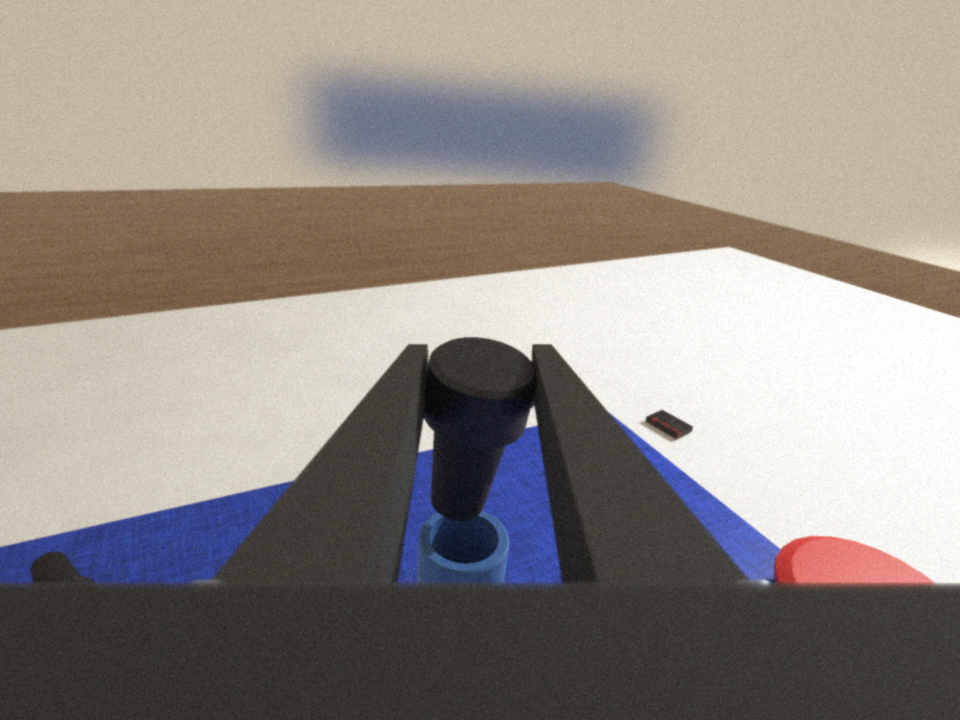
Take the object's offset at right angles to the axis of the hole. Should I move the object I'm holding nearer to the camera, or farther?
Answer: I should move it nearer.
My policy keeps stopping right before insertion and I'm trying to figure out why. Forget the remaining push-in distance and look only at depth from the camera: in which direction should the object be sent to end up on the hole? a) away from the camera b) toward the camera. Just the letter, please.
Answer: b
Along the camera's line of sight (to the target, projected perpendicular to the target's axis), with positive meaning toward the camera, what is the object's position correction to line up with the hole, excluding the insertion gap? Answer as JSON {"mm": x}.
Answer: {"mm": 4.1}
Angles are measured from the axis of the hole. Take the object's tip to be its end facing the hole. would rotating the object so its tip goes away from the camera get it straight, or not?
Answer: no
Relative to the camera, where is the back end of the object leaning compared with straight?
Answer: Toward the camera
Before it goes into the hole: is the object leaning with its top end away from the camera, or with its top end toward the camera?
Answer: toward
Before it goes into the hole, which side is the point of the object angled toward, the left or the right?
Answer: It's angled toward the left.
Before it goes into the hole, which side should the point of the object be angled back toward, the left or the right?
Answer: It should be angled back toward the right.
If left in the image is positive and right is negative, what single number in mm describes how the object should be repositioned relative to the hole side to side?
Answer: -2.2 mm
